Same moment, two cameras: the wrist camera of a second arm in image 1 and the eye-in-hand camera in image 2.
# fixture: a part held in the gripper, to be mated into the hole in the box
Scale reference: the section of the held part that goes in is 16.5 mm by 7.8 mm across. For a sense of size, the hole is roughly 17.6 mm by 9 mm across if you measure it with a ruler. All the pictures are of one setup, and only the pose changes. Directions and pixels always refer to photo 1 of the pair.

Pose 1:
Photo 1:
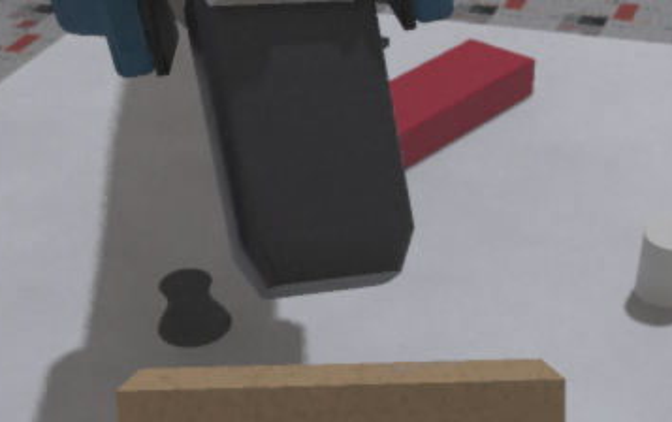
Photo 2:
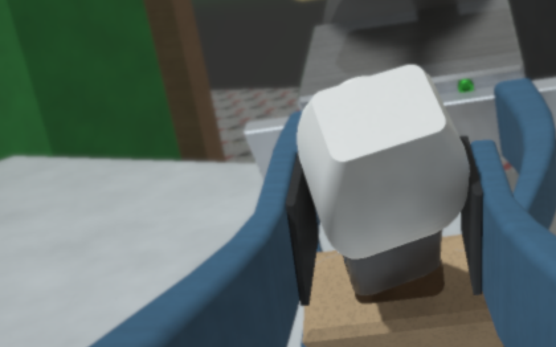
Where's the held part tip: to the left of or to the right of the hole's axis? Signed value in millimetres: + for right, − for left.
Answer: -0.2
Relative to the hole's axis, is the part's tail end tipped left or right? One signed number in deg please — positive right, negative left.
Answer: -9
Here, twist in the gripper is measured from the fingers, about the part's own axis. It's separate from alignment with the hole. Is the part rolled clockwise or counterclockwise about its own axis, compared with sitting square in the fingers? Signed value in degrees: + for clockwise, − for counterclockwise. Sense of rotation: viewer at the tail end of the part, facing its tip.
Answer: -17
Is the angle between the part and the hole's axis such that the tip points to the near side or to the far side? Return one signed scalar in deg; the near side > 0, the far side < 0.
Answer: 5
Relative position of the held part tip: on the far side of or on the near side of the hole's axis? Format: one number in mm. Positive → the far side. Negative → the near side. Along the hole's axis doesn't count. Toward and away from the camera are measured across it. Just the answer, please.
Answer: 1.6

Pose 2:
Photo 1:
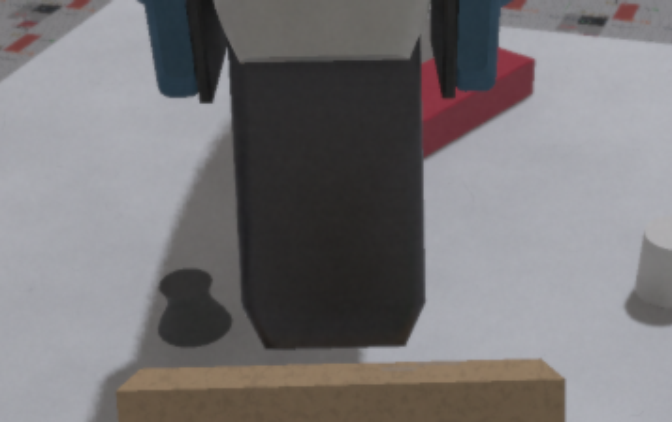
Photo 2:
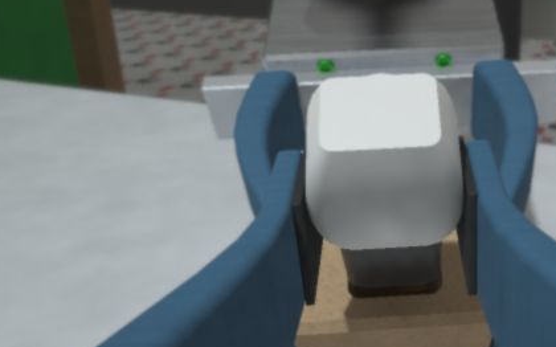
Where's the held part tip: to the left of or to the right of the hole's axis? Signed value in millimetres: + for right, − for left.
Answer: 0.0
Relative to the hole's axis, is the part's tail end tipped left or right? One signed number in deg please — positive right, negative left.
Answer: 0
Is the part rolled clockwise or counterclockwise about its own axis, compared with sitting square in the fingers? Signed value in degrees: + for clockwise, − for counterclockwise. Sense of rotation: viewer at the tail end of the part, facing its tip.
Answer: 0
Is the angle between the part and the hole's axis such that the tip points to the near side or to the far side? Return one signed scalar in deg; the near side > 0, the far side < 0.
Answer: 0
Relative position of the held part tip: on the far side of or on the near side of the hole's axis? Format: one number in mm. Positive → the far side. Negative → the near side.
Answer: 0.0

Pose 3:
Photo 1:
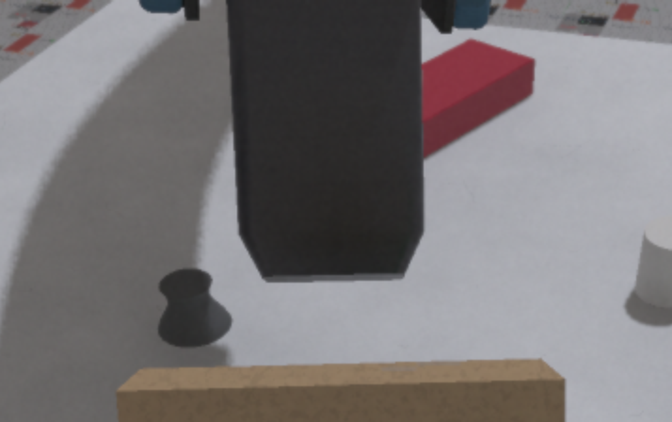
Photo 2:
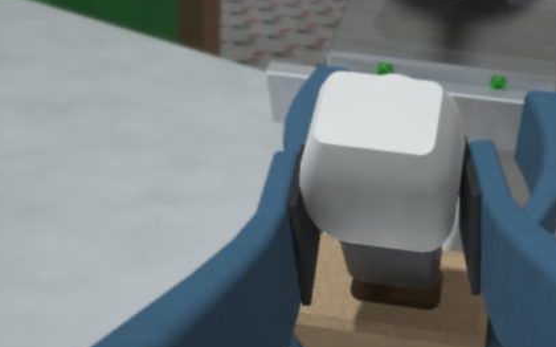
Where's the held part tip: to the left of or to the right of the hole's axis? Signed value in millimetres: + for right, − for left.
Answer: 0.0
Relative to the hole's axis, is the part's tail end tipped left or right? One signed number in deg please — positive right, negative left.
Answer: 0
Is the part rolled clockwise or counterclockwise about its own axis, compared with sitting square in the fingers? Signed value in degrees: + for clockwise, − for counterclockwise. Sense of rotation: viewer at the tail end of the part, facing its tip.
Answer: 12
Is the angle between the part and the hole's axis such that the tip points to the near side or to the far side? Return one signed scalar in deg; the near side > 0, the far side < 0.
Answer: 0
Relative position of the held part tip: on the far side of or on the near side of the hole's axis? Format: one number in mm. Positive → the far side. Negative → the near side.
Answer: 0.1
